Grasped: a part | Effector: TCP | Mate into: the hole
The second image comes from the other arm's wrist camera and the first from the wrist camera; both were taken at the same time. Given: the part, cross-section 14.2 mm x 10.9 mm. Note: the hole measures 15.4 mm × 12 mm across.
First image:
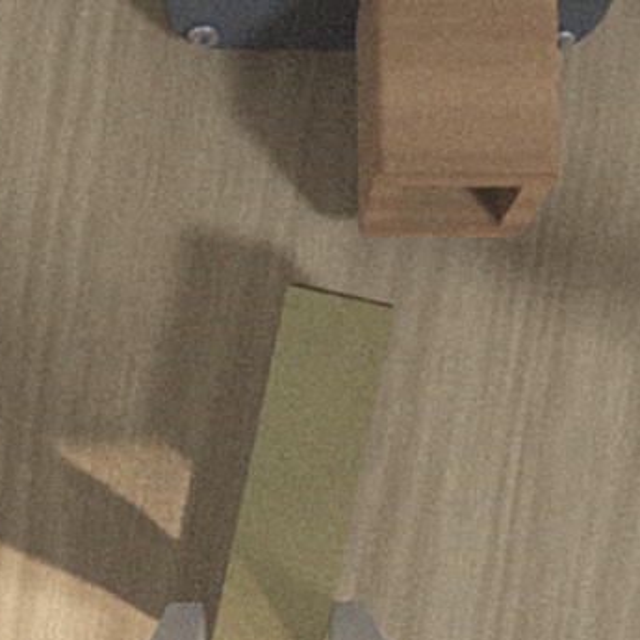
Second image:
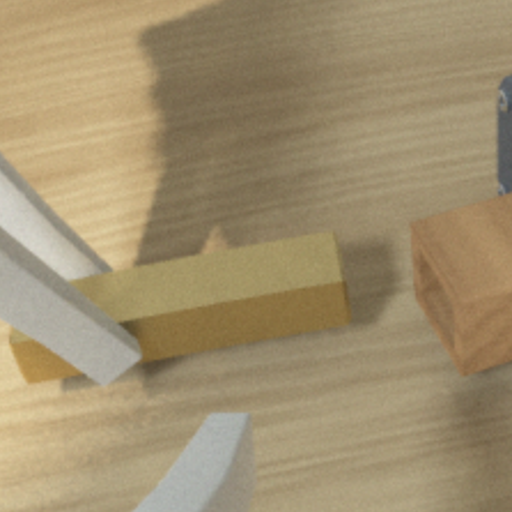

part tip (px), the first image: (340, 304)
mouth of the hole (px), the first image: (453, 207)
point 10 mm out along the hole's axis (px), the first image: (454, 283)
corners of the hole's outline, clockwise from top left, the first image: (402, 185), (523, 186), (498, 226), (388, 226)
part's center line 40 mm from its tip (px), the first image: (277, 597)
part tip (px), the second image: (345, 276)
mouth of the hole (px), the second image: (436, 299)
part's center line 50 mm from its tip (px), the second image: (80, 325)
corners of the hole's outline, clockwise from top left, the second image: (418, 247), (453, 303), (454, 351), (421, 296)
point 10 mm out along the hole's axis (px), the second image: (383, 316)
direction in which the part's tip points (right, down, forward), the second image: [0.98, -0.17, 0.08]
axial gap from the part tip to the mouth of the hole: 12 mm
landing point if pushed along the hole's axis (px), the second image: (405, 257)
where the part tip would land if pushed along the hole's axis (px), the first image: (339, 214)
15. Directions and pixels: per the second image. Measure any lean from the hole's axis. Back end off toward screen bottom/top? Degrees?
Toward screen top, 8.2°
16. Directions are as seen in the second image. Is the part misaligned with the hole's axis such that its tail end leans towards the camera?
no
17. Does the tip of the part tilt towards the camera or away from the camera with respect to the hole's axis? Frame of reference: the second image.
towards
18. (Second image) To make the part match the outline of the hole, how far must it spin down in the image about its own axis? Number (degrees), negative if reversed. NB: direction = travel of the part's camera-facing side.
1.8
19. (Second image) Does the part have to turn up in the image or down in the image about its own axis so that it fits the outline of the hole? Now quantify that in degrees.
down, 1.8°
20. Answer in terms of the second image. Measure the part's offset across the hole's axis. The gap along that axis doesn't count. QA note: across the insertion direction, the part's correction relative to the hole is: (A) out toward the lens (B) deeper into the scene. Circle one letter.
A
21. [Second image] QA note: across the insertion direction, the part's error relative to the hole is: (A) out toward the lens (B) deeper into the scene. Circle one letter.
B
